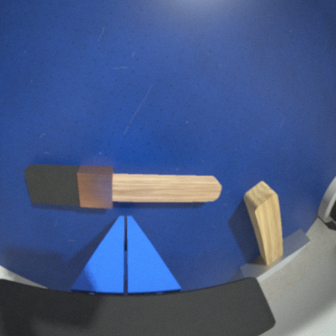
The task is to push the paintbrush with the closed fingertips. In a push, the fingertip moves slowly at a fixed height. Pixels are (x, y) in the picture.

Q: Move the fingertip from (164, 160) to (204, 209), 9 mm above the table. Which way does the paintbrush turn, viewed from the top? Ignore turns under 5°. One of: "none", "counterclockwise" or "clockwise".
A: clockwise
